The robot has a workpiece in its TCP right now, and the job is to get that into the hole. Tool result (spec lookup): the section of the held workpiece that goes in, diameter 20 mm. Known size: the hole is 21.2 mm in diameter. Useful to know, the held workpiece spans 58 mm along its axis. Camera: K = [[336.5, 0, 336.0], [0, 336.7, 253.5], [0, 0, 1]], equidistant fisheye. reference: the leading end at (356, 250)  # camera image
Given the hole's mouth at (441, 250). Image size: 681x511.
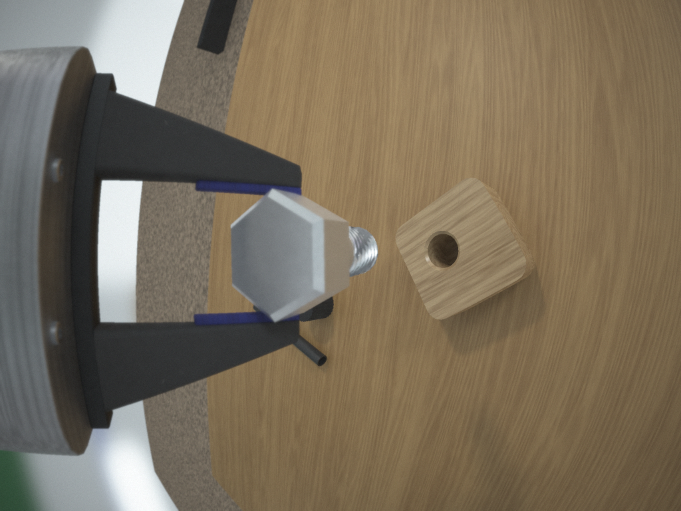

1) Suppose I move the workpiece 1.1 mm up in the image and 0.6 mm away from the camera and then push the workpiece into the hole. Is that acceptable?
No. Tilt the workpiece's back end 16 deg away from the camera, pivoting on its leading end. Then make that move, and push it straight in.
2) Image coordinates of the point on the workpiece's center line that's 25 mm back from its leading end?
(327, 252)
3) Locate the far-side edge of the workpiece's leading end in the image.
(336, 250)
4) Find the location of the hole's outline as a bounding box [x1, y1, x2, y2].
[426, 233, 457, 268]
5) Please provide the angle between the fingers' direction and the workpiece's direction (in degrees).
35
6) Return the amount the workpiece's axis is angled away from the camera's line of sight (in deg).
23
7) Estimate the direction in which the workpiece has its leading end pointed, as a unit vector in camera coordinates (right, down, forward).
[0.45, -0.03, 0.89]
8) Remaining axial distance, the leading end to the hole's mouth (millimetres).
83.0 mm
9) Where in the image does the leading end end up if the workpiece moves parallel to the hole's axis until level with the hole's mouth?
(442, 252)
